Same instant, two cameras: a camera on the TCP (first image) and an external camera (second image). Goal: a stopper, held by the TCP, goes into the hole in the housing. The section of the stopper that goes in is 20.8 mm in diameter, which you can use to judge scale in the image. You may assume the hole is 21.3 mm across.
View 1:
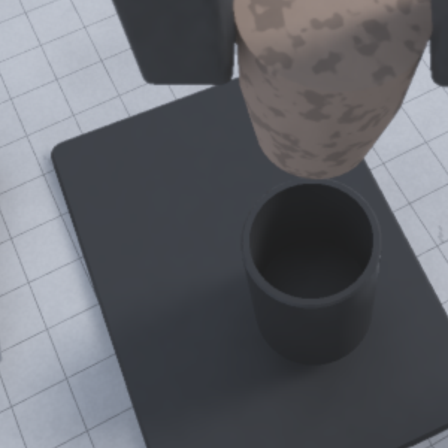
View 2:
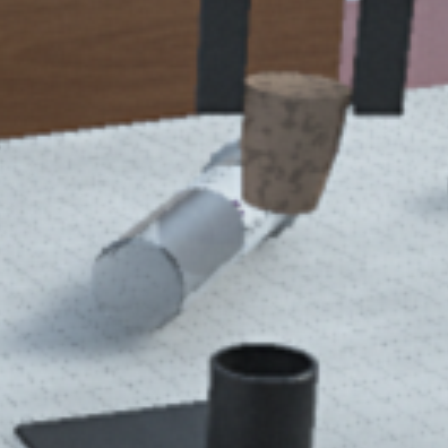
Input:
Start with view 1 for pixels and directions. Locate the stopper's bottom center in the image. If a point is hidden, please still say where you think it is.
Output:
(314, 125)
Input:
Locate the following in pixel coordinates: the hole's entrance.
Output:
(311, 239)
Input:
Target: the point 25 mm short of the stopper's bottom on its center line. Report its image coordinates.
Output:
(333, 13)
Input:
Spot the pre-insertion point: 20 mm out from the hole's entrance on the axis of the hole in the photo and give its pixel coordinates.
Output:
(309, 187)
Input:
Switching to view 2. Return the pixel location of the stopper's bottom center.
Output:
(279, 203)
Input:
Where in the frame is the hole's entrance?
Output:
(264, 361)
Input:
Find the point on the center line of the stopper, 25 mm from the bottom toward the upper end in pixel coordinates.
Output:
(297, 91)
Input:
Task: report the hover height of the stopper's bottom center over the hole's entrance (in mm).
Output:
37.1 mm
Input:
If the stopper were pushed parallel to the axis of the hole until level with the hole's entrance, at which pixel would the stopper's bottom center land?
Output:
(268, 359)
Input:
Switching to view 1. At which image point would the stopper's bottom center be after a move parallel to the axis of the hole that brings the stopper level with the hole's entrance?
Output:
(317, 234)
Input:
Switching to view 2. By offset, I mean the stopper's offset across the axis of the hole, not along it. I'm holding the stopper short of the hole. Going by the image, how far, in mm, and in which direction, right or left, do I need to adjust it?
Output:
1.0 mm, left
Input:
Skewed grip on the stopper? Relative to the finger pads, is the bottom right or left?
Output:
left
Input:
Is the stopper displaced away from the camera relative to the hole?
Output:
Yes
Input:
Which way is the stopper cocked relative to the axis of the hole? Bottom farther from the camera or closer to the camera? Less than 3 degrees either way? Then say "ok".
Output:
ok
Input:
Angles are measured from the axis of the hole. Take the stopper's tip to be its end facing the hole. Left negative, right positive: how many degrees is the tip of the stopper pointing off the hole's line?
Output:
-5°
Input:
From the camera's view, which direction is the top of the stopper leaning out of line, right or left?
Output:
Right
